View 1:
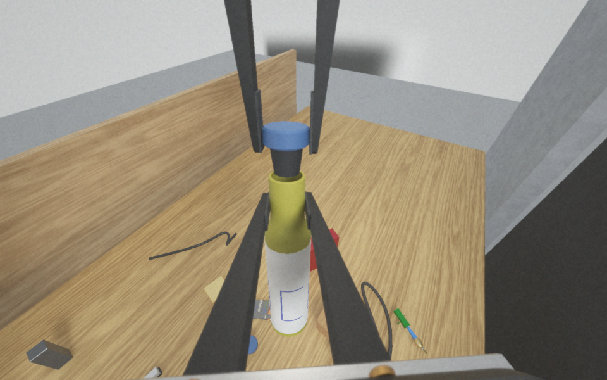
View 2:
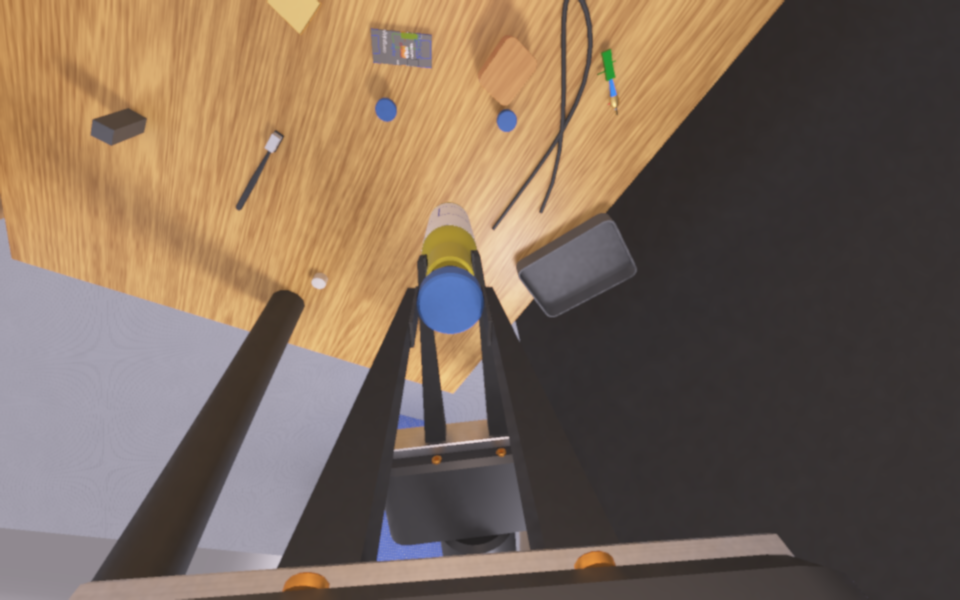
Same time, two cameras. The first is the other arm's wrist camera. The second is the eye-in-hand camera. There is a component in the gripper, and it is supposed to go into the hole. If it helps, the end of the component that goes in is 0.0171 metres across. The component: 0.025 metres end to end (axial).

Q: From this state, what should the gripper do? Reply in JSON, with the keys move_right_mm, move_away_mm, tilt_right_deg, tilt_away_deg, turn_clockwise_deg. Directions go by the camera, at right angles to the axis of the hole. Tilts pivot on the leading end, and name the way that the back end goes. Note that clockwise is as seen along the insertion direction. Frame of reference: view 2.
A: {"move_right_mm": 0.0, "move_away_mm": 0.1, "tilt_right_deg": 0, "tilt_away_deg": 0, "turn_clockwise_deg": 0}
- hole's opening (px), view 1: x=286, y=175
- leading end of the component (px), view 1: x=286, y=172
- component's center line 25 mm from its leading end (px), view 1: x=286, y=126
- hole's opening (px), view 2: x=450, y=280
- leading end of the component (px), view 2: x=450, y=281
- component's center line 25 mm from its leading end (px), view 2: x=450, y=305
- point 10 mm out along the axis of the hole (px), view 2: x=450, y=288
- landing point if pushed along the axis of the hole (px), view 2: x=450, y=280
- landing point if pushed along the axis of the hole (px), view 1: x=286, y=175
